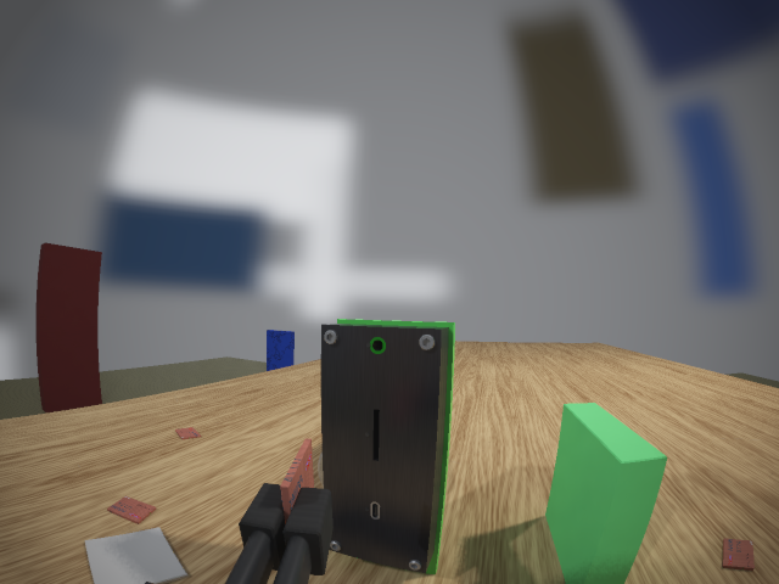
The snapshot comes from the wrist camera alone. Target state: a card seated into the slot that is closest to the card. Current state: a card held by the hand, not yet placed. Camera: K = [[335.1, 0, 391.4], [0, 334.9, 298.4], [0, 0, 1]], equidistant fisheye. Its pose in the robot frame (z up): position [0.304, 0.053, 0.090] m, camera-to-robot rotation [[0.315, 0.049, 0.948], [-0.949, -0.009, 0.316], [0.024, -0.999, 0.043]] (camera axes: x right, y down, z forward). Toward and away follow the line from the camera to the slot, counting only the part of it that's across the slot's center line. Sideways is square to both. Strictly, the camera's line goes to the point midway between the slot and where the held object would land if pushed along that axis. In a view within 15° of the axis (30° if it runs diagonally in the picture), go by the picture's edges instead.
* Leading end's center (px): (310, 470)
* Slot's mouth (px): (376, 435)
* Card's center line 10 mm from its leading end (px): (304, 484)
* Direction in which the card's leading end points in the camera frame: [-0.05, 0.02, 1.00]
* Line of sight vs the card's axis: 30°
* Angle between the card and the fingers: 0°
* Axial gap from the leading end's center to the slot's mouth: 41.7 mm
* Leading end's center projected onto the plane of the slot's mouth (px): (359, 433)
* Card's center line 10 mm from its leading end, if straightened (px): (293, 481)
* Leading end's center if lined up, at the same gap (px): (330, 475)
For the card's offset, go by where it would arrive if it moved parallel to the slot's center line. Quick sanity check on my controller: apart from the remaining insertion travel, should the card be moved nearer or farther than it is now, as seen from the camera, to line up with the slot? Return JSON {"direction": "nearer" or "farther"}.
{"direction": "nearer"}
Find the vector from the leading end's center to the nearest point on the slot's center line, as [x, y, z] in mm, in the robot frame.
[0.0, -7.9, 0.1]
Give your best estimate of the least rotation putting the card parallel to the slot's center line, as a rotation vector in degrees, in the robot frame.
[0, 1, -21]
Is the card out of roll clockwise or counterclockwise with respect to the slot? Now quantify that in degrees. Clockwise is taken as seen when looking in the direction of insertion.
0°
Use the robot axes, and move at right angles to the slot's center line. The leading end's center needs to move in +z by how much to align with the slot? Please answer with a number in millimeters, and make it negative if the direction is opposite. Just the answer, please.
+0.1
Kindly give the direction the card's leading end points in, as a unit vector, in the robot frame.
[0.93, 0.36, 0.02]
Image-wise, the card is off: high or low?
High
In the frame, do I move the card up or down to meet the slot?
down
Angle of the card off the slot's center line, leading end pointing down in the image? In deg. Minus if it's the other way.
-16
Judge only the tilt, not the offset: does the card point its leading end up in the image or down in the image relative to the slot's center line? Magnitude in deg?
Up, 16°
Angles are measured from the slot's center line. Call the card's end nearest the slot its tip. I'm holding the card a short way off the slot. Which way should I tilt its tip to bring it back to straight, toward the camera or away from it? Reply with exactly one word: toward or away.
toward
